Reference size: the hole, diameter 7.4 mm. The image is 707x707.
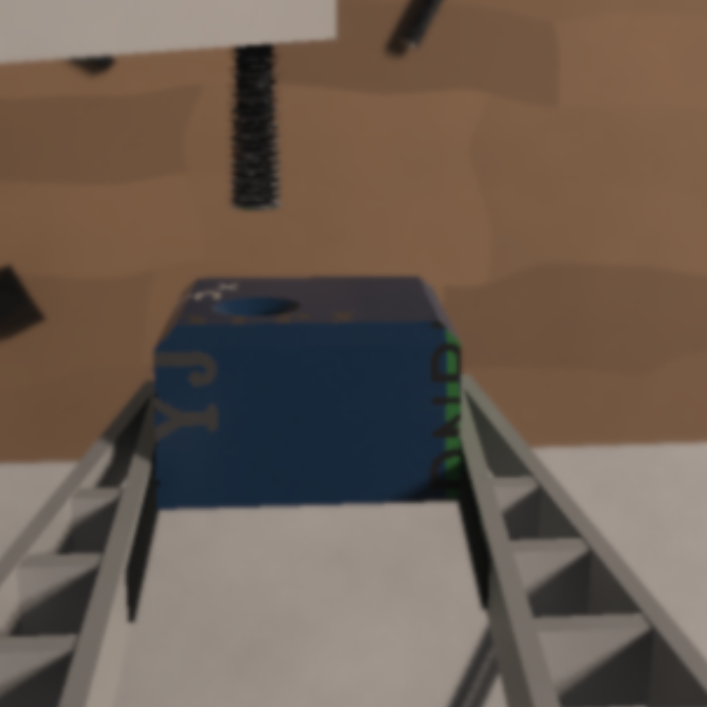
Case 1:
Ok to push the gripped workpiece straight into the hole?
Yes. It's lined up and straight, so guide it straight in.
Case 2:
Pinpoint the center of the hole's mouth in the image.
[256, 306]
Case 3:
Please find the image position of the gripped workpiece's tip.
[255, 207]
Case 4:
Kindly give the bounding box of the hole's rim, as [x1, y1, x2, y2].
[223, 299, 289, 313]
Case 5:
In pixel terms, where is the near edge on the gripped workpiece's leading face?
[255, 210]
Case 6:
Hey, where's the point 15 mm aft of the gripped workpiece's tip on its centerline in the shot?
[254, 71]
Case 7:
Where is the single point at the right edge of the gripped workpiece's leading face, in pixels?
[282, 206]
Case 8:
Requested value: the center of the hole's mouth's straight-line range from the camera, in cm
13.7 cm
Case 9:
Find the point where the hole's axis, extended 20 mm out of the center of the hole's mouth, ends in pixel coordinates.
[255, 128]
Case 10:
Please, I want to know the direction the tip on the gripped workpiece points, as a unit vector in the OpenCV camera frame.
[-0.01, 0.99, 0.12]
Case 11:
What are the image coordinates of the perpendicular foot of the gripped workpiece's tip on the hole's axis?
[255, 207]
